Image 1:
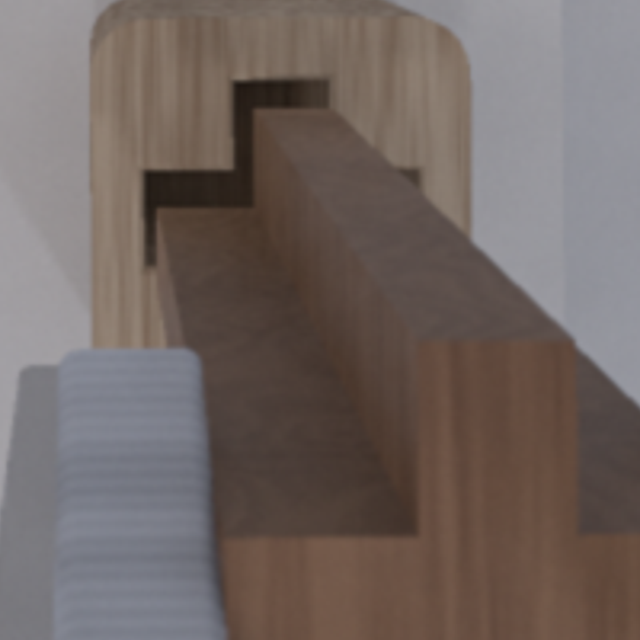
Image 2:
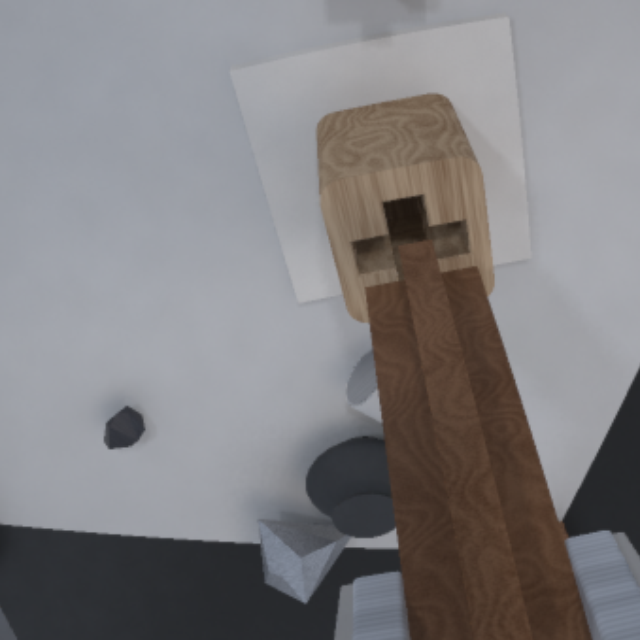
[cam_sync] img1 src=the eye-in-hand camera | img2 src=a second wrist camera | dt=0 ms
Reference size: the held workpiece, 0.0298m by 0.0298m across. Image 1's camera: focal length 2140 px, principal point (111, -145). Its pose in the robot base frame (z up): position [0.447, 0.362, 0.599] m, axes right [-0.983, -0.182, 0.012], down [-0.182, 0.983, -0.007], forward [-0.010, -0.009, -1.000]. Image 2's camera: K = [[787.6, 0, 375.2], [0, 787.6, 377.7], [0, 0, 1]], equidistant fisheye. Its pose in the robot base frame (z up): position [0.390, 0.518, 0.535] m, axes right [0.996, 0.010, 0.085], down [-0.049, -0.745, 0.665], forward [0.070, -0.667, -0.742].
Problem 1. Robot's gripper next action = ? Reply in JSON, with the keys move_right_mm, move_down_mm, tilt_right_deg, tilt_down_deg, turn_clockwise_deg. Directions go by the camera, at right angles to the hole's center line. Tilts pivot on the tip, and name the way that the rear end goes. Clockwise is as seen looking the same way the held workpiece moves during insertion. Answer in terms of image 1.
{"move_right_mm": 0.5, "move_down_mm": 0.2, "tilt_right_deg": 0, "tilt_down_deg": 0, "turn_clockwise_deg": 0}
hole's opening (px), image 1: (282, 218)
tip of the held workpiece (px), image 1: (295, 247)
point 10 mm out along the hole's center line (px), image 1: (290, 233)
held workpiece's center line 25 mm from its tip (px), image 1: (320, 292)
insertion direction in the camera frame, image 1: [-0.01, 0.01, 1.00]
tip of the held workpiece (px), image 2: (423, 289)
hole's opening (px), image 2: (412, 248)
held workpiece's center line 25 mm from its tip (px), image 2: (437, 350)
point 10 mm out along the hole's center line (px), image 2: (416, 267)
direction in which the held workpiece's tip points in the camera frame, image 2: [-0.09, -0.67, 0.74]
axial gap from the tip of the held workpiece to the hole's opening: 20.1 mm
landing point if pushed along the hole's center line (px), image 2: (413, 248)
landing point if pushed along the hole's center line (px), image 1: (278, 217)
